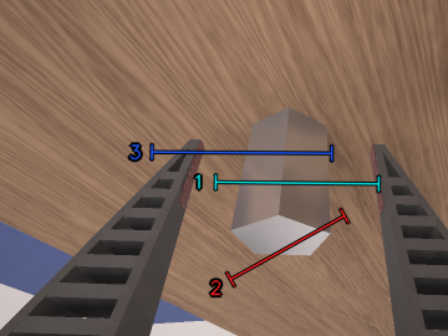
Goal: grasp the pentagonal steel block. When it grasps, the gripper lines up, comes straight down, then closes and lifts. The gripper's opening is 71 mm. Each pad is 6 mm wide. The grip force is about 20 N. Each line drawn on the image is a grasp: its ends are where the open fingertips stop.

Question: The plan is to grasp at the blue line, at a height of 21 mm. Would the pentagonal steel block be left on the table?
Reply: Yes.
